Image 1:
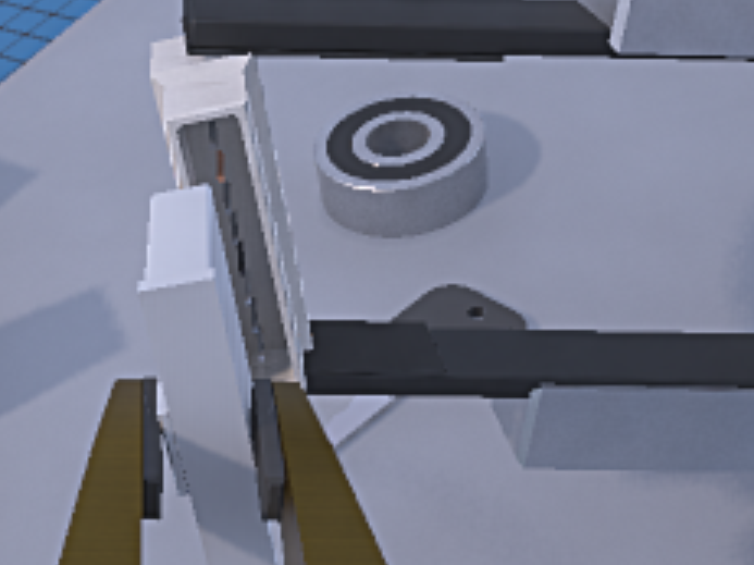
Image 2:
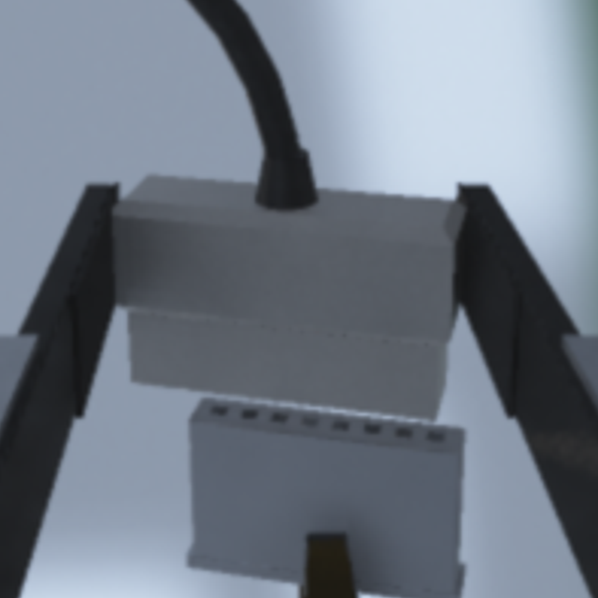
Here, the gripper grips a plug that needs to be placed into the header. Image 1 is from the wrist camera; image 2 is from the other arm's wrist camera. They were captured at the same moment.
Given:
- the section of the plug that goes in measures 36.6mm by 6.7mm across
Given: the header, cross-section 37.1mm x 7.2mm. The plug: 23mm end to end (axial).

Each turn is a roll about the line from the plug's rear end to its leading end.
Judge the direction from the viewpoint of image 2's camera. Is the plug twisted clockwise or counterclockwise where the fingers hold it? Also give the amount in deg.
14° clockwise
